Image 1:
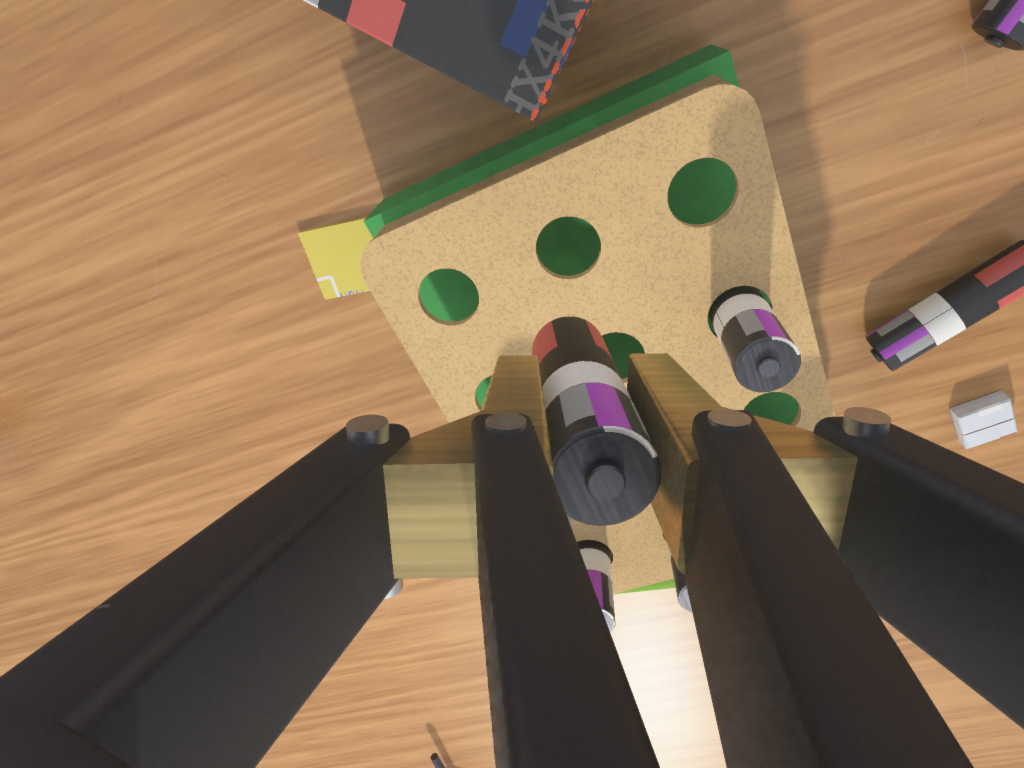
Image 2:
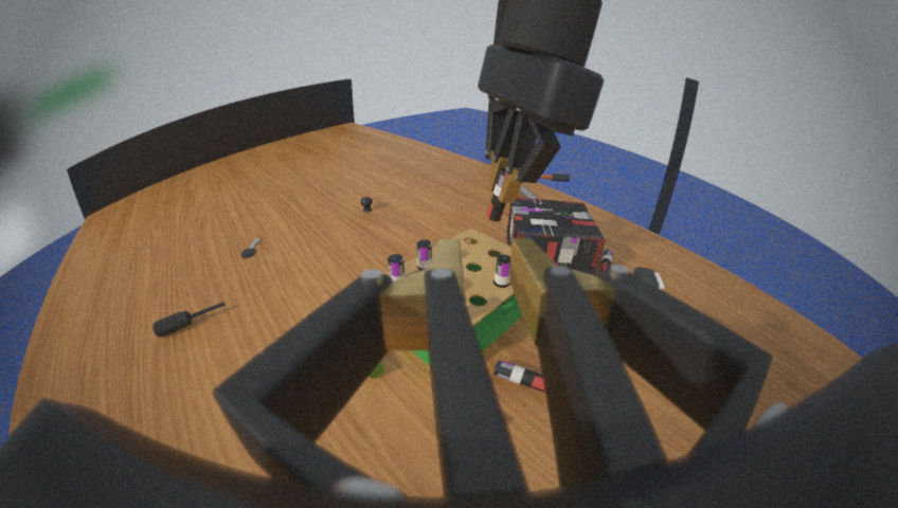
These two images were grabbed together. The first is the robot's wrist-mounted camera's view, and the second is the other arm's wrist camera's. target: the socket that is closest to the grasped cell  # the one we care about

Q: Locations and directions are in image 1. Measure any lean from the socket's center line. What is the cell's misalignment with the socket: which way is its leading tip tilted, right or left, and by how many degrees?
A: Left, 5 degrees
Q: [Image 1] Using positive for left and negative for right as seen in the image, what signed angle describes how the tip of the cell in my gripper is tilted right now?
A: 5°
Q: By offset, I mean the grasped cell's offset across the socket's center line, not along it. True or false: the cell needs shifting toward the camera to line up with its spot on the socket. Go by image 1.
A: True
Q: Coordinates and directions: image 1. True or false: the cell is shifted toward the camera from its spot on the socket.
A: False
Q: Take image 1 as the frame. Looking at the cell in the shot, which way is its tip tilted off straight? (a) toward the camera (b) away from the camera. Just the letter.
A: b
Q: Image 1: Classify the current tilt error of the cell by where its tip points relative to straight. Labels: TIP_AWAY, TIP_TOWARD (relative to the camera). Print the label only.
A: TIP_AWAY
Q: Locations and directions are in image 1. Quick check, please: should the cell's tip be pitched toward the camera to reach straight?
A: Yes
